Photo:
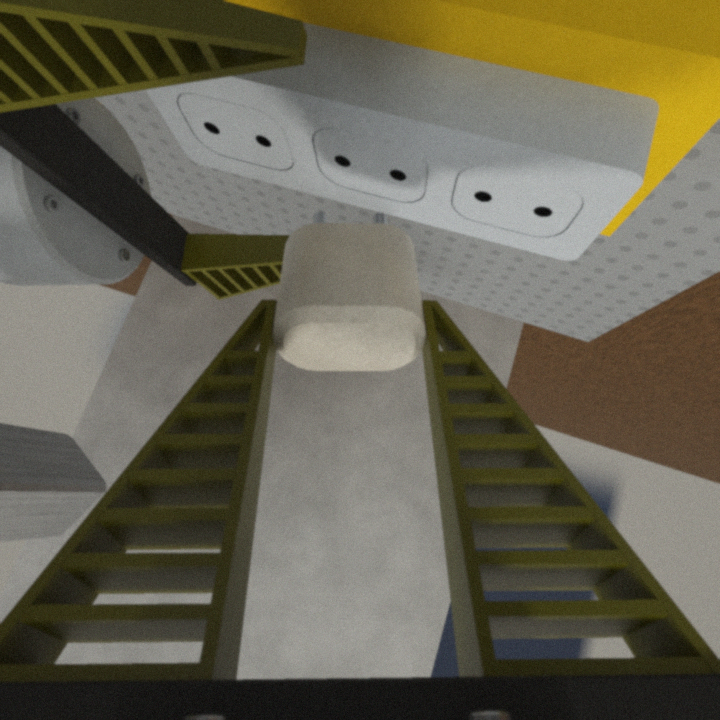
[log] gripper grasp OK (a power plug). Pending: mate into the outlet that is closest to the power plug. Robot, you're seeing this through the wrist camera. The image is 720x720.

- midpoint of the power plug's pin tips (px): (349, 217)
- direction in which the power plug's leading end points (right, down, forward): [-0.01, -0.76, 0.65]
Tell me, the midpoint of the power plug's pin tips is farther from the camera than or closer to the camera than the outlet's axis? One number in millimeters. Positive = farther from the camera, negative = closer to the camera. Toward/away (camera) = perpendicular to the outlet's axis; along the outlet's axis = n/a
1
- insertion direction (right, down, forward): [0.31, -0.93, 0.21]
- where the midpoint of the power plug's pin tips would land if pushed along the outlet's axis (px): (367, 168)
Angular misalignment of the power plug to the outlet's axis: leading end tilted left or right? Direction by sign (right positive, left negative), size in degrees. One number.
-11
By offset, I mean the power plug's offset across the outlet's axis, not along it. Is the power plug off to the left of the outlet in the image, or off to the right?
It's off to the left.
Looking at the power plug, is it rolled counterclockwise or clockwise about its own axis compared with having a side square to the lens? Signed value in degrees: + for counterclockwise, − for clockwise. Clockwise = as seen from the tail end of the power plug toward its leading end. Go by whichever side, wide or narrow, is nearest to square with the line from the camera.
0
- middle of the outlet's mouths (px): (369, 168)
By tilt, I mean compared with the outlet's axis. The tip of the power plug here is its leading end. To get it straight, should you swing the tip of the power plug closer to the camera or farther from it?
closer
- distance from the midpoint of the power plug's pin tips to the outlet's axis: 1 mm
